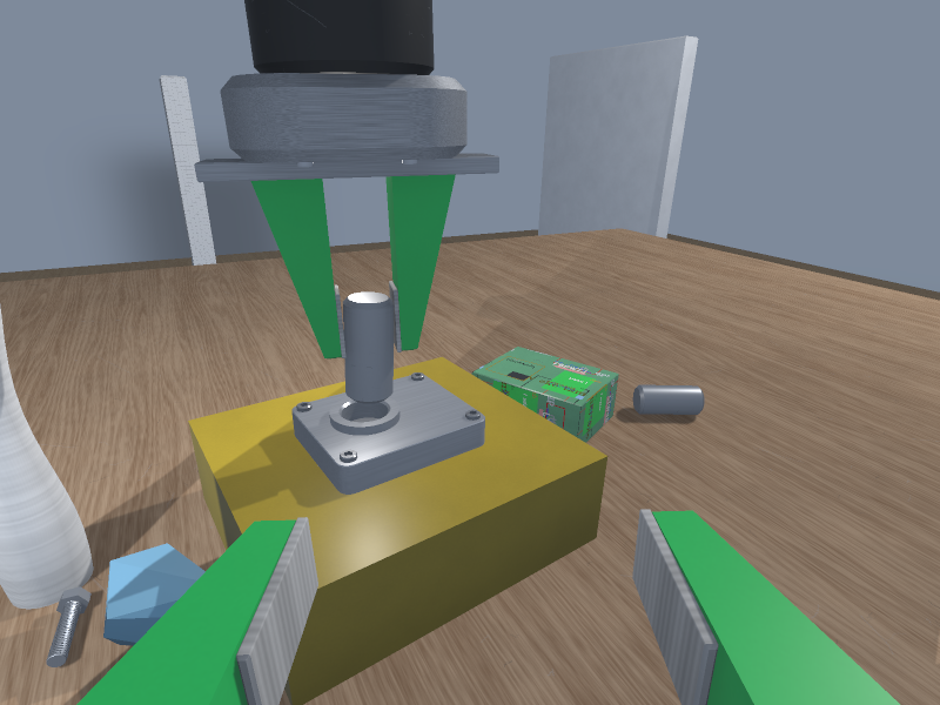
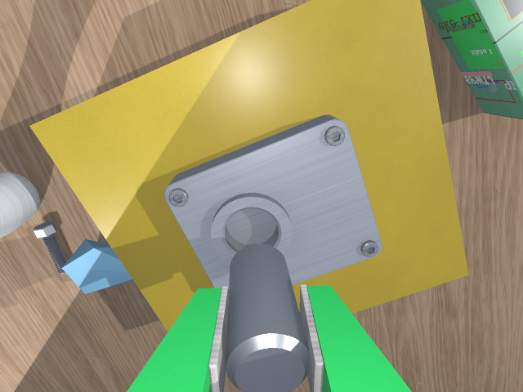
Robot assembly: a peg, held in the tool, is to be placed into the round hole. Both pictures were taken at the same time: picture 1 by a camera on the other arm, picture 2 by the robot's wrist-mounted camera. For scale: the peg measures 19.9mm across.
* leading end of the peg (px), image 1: (369, 395)
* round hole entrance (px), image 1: (364, 409)
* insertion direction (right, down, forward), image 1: [-0.02, 0.92, 0.39]
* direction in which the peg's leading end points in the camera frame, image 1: [-0.06, 0.92, 0.38]
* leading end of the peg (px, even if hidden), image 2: (258, 265)
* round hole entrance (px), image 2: (251, 234)
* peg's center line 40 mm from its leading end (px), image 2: (268, 361)
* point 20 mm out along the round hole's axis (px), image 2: (252, 264)
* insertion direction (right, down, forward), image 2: [-0.03, -0.37, 0.93]
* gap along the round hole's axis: 10.3 mm
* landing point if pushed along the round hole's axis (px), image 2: (257, 249)
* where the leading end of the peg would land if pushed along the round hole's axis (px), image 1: (370, 416)
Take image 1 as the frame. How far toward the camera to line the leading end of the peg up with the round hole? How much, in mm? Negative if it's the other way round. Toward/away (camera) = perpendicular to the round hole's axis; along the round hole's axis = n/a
-6.7
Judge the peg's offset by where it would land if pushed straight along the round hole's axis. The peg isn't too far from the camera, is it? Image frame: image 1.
No, it isn't.
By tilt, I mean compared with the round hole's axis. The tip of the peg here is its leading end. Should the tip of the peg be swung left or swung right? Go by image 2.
It should be swung right.
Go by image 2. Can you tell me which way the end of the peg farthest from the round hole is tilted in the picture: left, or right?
Right
